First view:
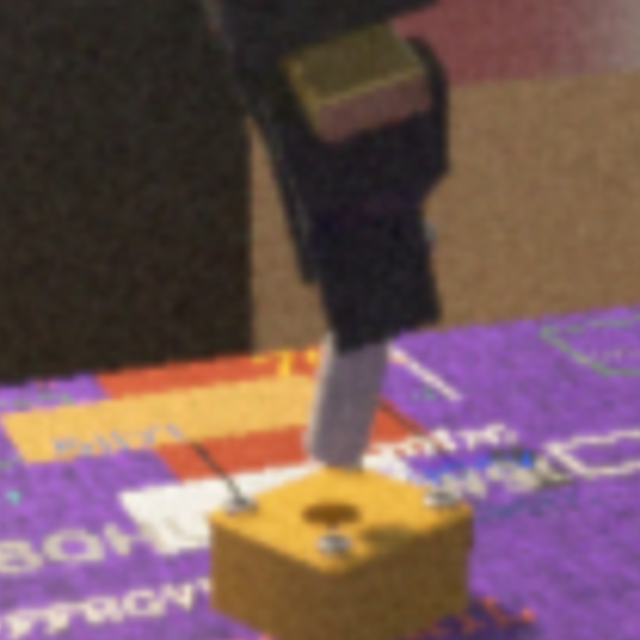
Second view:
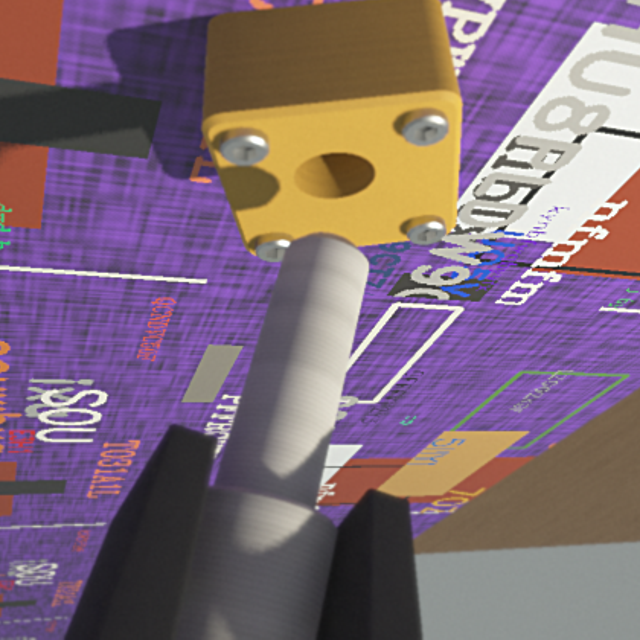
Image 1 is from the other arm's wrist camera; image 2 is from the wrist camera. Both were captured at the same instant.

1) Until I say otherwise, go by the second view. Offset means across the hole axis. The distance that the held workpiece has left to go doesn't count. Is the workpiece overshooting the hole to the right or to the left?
left
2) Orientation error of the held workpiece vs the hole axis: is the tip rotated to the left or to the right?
Right
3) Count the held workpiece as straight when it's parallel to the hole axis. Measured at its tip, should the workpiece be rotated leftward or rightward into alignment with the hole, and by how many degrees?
Leftward, 16.3°
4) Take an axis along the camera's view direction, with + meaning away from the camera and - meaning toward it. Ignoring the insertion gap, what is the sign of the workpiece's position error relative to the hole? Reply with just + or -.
-
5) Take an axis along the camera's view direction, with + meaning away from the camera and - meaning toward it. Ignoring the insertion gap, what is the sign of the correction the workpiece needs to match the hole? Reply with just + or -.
+
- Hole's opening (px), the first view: (332, 514)
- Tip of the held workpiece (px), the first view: (333, 456)
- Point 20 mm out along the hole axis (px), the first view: (332, 414)
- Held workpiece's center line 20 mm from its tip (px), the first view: (353, 365)
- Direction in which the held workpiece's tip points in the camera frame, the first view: [-0.14, 0.79, 0.59]
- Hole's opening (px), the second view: (335, 176)
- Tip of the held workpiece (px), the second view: (330, 247)
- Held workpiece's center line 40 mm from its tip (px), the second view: (244, 571)
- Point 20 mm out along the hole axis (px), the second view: (343, 299)
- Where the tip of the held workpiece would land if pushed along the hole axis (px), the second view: (325, 173)
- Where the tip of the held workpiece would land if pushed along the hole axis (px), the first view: (333, 517)
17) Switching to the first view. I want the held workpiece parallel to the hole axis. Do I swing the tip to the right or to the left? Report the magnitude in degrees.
Right, 10.3°
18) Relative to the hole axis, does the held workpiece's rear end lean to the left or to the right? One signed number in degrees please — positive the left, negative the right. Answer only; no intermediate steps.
-10.3
